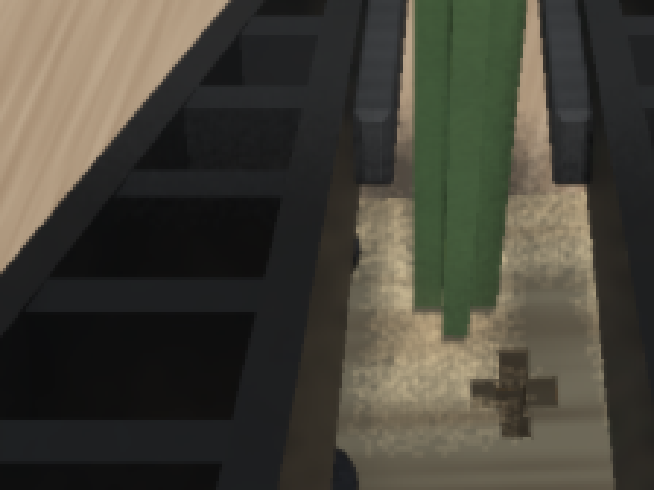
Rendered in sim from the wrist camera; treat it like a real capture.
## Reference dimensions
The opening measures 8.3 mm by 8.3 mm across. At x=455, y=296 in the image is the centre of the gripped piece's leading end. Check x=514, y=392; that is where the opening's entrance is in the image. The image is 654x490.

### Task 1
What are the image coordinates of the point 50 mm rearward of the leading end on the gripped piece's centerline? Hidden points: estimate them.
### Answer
x=468, y=27
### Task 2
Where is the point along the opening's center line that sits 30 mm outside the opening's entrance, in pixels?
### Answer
x=522, y=304
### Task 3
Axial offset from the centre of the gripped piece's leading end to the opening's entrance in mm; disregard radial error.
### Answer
Hard to tell when looking along the axis: probably 0 to 11 mm. A look from the side would settle it.
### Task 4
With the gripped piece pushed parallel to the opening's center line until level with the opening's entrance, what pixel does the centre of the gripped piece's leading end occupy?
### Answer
x=455, y=308
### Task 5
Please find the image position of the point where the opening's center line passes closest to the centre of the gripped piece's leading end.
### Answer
x=515, y=382
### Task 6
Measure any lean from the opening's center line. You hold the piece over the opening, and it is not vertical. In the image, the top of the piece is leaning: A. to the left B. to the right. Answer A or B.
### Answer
B
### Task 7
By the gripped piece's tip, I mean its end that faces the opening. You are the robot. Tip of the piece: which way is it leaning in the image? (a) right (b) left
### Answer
b
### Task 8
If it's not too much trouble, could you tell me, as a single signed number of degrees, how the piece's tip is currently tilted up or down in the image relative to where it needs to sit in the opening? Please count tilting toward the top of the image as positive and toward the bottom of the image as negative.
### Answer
-6°
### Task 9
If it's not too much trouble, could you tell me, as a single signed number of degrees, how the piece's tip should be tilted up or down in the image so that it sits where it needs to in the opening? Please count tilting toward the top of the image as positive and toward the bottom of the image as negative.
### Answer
+6°
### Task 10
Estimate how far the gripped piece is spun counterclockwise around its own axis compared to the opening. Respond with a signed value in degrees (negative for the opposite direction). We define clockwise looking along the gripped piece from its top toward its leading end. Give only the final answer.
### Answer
-2
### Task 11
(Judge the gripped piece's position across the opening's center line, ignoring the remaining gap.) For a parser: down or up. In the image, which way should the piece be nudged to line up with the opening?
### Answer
down
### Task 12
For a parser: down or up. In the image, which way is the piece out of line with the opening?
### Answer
up
